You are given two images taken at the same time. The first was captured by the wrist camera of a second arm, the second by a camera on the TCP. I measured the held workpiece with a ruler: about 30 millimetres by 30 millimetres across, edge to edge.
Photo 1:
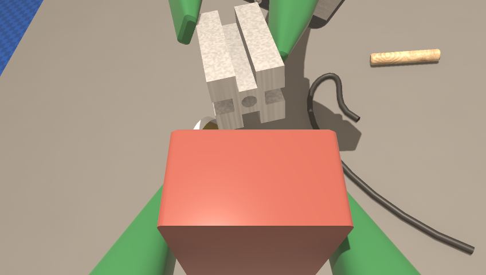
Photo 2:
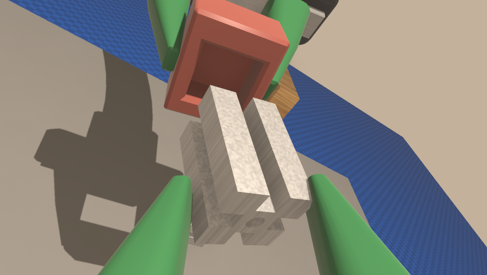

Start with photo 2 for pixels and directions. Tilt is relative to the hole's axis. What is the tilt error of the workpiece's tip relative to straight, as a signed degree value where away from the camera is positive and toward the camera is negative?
-9°

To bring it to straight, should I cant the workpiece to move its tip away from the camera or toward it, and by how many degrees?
Tip away from the camera, 9°
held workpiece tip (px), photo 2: (227, 121)
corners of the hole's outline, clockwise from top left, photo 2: (204, 43), (264, 64), (240, 114), (185, 98)
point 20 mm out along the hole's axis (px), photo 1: (249, 128)
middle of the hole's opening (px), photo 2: (224, 81)

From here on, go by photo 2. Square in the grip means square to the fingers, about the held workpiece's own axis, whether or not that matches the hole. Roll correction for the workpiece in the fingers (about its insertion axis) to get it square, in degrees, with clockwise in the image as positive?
-30°

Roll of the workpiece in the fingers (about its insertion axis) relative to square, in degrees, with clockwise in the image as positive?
30°
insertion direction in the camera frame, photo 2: [-0.09, -0.63, 0.77]

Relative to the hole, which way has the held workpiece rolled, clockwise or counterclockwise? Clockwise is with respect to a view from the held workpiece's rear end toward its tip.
clockwise

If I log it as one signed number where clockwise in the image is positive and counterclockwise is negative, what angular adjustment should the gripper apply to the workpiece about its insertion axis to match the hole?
-6°
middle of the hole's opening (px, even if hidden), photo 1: (249, 174)
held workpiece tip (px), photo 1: (249, 101)
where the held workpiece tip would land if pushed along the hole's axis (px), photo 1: (250, 174)
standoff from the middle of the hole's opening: 3.34 cm
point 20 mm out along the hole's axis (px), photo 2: (225, 104)
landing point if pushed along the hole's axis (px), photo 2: (223, 81)
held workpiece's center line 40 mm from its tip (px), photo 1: (232, 44)

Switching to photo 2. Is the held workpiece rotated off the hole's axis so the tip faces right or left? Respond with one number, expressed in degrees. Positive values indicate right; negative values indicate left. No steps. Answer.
-8

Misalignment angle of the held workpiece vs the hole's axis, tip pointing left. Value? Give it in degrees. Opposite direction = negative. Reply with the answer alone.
8
